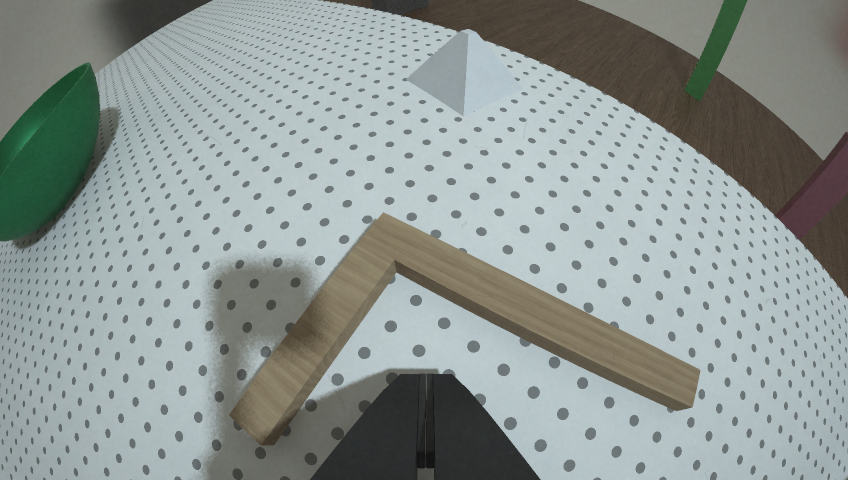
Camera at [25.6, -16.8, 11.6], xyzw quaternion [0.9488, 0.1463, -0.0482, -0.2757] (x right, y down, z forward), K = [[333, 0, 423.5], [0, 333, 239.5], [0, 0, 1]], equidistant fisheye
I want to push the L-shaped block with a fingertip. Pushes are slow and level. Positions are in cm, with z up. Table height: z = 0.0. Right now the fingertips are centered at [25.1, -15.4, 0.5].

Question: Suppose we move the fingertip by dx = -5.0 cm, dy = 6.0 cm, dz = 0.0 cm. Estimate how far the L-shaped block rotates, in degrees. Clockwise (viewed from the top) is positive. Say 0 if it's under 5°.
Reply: 18

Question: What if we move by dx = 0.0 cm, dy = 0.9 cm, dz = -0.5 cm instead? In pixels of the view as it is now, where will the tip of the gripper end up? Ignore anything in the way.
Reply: [433, 360]

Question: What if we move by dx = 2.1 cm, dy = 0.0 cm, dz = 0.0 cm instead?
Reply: [487, 399]

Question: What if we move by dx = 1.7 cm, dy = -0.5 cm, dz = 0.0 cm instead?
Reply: [473, 409]

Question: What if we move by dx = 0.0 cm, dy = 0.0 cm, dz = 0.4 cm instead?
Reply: [426, 380]
